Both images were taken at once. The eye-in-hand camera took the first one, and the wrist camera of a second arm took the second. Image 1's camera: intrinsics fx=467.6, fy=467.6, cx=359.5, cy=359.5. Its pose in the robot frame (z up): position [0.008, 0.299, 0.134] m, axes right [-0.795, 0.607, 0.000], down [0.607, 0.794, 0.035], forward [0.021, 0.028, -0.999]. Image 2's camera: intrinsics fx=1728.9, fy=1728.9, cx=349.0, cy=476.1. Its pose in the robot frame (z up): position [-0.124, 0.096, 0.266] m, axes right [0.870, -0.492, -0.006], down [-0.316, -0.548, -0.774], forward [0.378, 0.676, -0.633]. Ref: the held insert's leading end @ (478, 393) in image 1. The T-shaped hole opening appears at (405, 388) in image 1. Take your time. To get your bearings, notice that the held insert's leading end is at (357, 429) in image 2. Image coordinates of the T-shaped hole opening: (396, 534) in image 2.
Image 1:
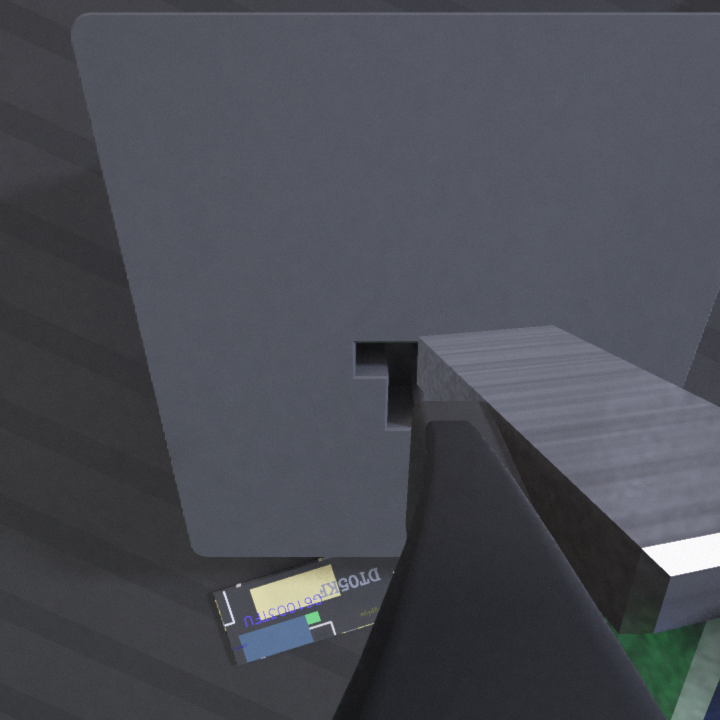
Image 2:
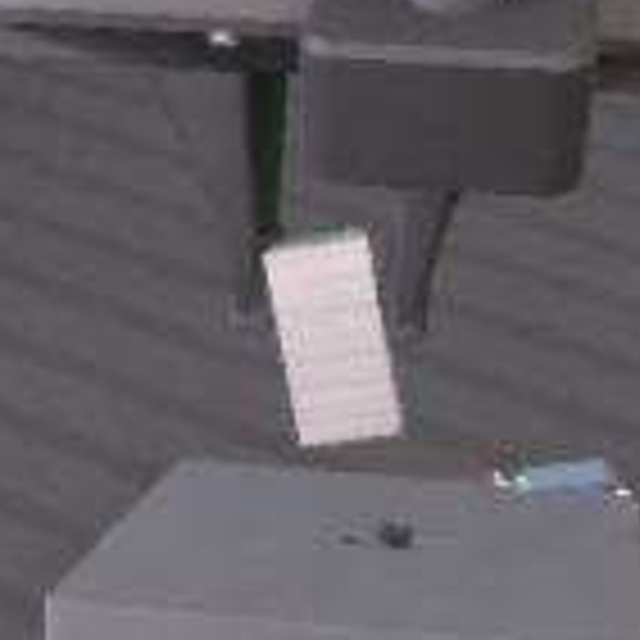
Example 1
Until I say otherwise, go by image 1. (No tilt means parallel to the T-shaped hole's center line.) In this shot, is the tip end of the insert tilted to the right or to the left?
It's tilted to the left.
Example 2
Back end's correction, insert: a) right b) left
b
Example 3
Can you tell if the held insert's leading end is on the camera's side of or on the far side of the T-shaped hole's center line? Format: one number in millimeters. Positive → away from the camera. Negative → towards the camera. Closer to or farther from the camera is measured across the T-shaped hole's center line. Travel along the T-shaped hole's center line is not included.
-10
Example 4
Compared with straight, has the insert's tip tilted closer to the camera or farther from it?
Farther from the camera.
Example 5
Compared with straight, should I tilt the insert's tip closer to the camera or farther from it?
Closer to the camera.
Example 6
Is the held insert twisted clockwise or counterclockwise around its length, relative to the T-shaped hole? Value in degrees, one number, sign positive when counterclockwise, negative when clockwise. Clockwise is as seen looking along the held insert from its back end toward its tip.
0
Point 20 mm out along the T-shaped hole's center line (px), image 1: (416, 456)
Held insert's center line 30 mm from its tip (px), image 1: (655, 561)
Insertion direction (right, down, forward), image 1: [0.00, -0.46, 0.89]
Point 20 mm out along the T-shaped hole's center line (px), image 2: (402, 433)
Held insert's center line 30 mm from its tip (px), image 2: (328, 270)
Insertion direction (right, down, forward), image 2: [-0.05, 0.97, 0.24]
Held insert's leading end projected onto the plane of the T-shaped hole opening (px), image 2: (350, 549)
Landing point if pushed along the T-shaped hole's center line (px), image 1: (449, 325)
